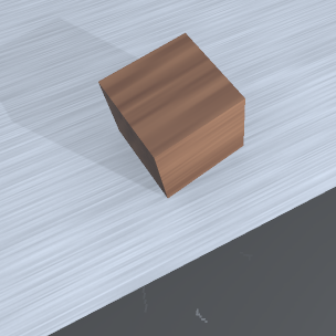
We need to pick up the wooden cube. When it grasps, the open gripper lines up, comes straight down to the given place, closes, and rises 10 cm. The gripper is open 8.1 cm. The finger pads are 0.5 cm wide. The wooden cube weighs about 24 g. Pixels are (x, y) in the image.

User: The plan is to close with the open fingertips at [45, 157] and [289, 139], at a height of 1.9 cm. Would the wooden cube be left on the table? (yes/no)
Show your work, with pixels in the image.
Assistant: Way in: clear.
The fingers overlap it by 1.5 cm from their tips.
They meet a corner or a slope.
That's too steep for friction to hold.
Answer: yes
